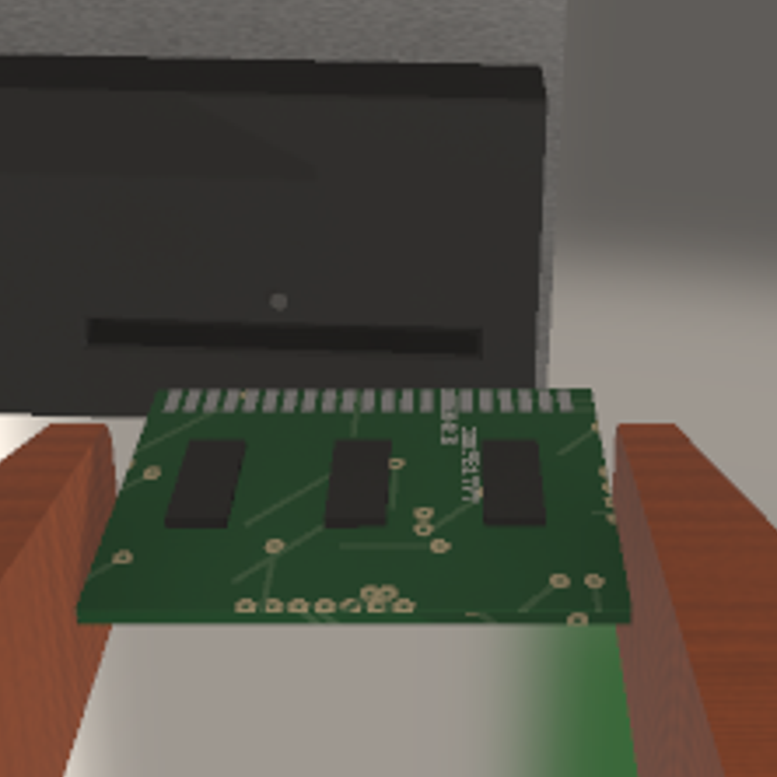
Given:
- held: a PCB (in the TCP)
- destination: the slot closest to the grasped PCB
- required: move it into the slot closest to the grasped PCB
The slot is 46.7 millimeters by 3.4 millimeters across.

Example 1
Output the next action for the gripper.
Swing the PCB's back end 2.2° to the left and 3.8° nearer to the camera, pivoting on its leading end. Shift the PCB 12 mm to the left and 6 mm further from the camera. Then slide it straight in.
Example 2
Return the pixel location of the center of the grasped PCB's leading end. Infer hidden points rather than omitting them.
(374, 394)
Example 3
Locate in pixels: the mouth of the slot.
(280, 338)
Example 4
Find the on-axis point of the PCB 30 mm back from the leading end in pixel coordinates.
(354, 606)
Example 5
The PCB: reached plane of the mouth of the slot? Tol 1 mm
no
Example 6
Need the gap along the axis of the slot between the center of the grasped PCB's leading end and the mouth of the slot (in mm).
17 mm
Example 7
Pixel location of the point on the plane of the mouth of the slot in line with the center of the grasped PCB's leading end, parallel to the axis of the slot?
(385, 318)
